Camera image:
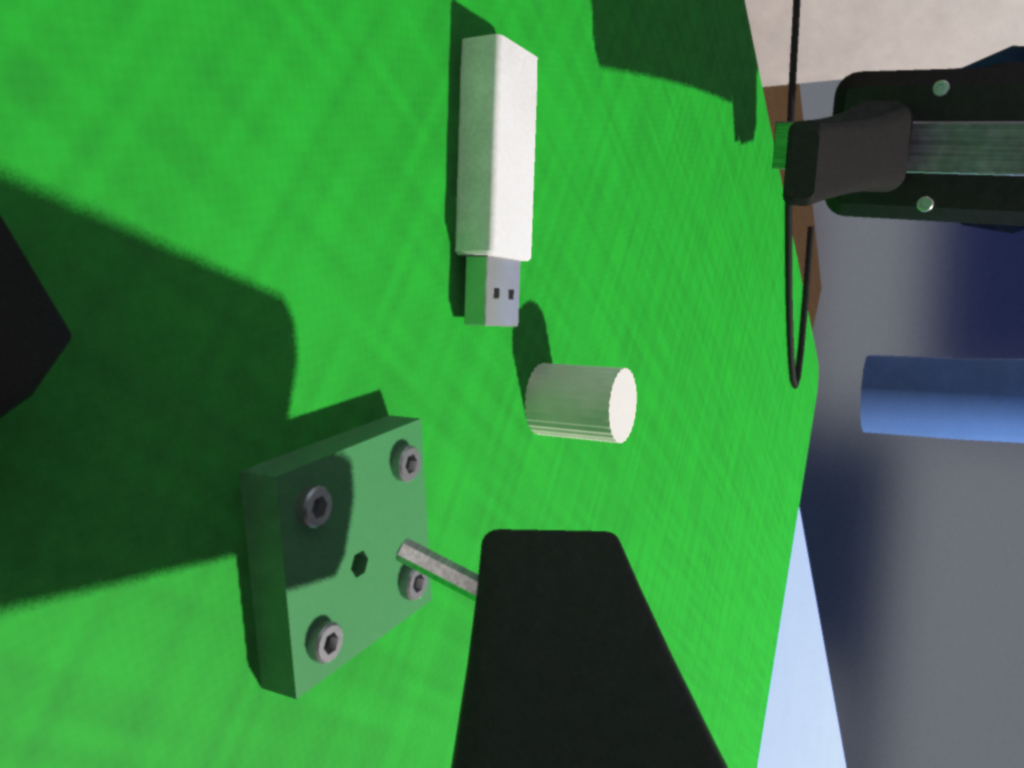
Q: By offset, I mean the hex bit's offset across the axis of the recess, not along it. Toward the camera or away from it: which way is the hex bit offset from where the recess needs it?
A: Toward

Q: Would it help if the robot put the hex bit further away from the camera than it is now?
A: Yes

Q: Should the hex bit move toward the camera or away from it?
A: away

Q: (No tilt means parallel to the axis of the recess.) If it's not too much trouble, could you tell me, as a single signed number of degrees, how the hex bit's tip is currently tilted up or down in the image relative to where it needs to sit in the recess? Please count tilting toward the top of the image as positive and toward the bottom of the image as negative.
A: +16°

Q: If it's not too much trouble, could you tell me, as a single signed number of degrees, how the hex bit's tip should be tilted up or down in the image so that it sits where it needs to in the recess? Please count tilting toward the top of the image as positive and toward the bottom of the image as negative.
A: -16°

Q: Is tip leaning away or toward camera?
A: toward

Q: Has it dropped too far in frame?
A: No
